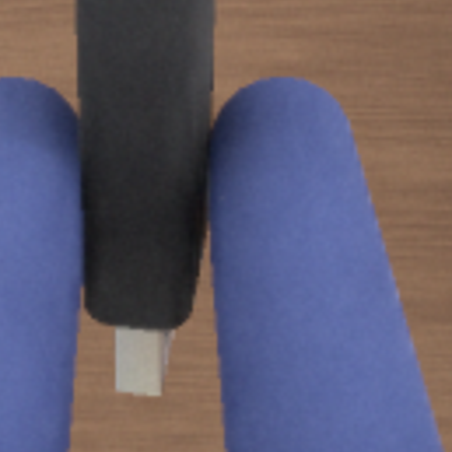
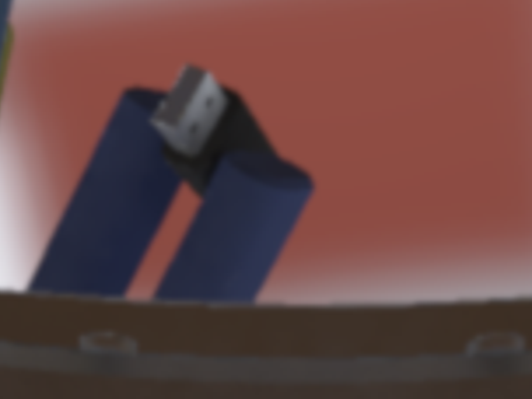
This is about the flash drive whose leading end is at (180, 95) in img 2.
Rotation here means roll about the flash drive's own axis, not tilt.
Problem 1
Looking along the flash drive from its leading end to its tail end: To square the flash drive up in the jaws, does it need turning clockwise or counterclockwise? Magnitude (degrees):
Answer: clockwise, 9°
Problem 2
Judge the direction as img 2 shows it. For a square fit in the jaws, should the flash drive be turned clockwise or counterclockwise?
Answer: clockwise
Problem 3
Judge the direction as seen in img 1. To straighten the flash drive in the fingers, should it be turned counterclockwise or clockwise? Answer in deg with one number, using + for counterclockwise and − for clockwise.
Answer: +9
